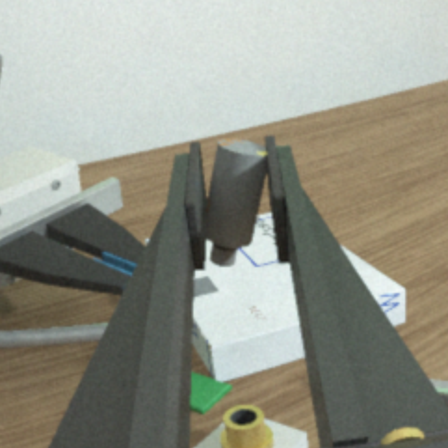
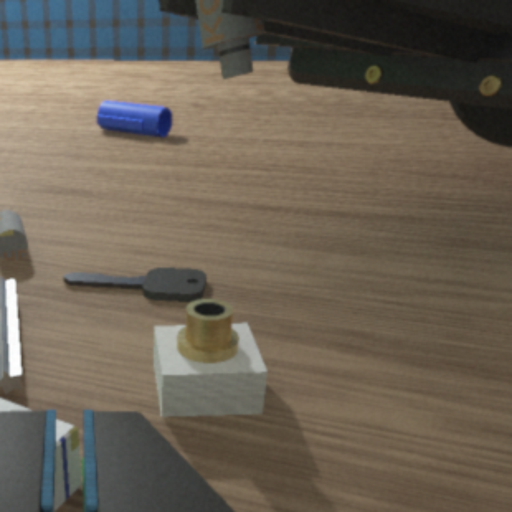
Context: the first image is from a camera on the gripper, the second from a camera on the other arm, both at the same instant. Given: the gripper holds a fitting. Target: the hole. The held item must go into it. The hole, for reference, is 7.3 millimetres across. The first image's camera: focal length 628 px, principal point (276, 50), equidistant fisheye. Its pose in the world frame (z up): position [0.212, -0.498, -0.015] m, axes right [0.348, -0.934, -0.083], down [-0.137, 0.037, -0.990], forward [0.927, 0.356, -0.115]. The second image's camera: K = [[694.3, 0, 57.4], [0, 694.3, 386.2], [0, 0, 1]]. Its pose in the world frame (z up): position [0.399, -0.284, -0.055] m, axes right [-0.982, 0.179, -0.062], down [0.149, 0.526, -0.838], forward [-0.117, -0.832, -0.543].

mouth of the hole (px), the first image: (243, 416)
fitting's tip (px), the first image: (221, 261)
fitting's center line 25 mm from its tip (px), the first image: (240, 165)
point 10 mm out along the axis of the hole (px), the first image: (239, 390)
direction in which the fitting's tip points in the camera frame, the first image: [-0.20, 0.98, 0.09]
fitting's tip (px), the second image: (237, 75)
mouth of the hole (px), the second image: (209, 309)
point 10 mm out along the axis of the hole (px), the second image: (211, 271)
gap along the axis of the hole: 52.9 mm
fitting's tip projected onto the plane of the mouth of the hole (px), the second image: (221, 303)
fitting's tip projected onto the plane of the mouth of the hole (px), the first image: (244, 426)

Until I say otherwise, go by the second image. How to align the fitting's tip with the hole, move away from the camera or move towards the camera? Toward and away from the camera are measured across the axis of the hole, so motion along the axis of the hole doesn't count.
towards

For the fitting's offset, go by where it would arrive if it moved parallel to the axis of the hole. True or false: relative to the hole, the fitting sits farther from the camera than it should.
True

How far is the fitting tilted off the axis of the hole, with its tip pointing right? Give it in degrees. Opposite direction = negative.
12

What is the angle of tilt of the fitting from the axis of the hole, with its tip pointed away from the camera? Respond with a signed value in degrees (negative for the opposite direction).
-11

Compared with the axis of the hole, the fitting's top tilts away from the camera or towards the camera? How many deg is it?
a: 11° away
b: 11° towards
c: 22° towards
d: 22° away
a
